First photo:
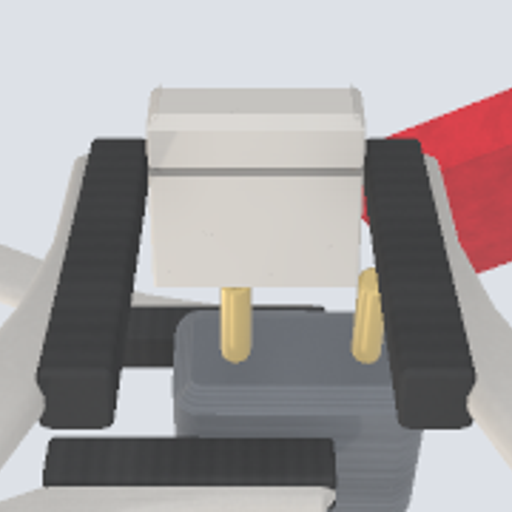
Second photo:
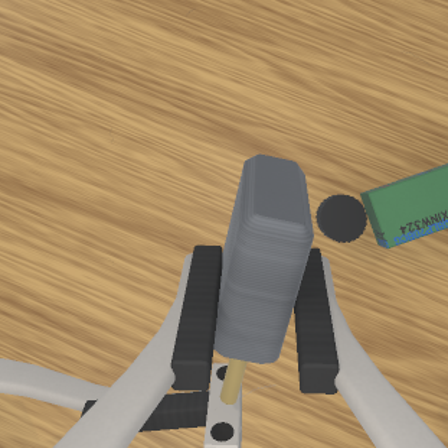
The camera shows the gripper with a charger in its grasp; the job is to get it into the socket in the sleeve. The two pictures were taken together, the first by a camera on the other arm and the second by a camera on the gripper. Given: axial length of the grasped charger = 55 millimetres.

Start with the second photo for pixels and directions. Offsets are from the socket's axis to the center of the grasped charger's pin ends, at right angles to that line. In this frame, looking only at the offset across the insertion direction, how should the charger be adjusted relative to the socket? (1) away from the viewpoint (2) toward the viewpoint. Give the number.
2
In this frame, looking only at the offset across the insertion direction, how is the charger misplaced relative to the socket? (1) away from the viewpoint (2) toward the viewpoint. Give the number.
1
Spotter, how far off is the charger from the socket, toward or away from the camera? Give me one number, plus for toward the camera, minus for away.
-6.7 mm
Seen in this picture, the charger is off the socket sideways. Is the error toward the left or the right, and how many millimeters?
Toward the right, 1.4 mm
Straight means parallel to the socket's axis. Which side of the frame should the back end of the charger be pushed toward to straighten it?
Left
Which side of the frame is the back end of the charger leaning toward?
Right
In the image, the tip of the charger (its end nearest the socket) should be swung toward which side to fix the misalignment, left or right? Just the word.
right
